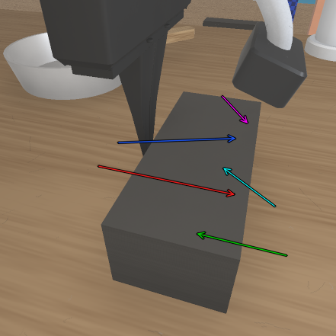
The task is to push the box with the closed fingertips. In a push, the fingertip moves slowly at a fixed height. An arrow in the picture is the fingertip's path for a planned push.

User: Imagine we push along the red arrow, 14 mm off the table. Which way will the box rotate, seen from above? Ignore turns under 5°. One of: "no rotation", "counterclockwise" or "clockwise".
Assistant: no rotation
